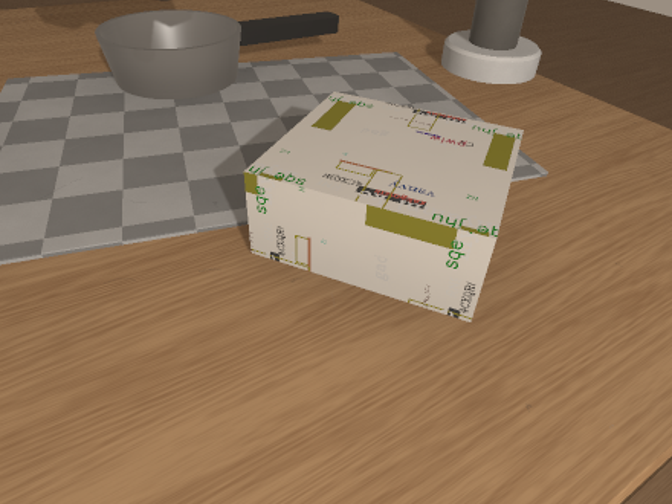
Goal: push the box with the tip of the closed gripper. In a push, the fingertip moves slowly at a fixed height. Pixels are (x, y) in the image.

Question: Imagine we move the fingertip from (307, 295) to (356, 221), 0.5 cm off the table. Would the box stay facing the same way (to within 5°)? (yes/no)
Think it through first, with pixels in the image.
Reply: In the image, it goes mostly up.
The center of mass is at (391, 189). Projected to the push's height, it's at (388, 217).
The push's line passes left of the center of mass.
Pushing up, left of the center of mass, turns it clockwise.
Answer: no
